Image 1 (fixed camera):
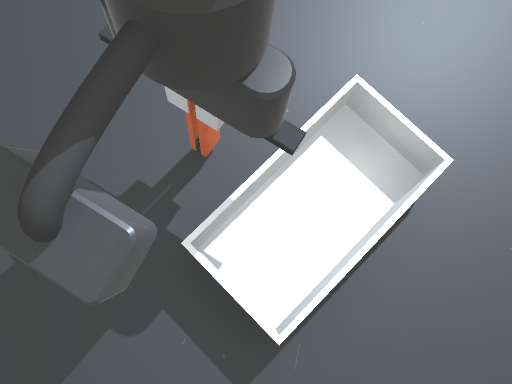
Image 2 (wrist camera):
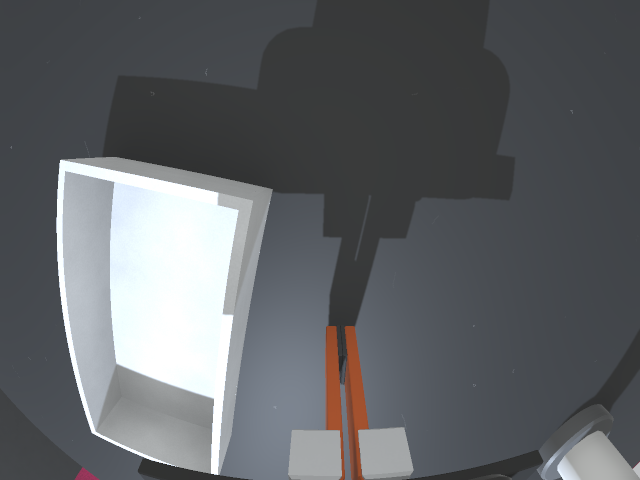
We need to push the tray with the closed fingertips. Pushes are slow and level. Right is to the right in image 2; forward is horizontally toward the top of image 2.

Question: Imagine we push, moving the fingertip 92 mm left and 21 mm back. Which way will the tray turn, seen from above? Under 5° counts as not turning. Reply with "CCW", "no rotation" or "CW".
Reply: CW

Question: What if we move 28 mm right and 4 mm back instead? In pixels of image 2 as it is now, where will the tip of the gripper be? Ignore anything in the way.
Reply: (396, 344)

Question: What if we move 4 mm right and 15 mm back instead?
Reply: (347, 365)
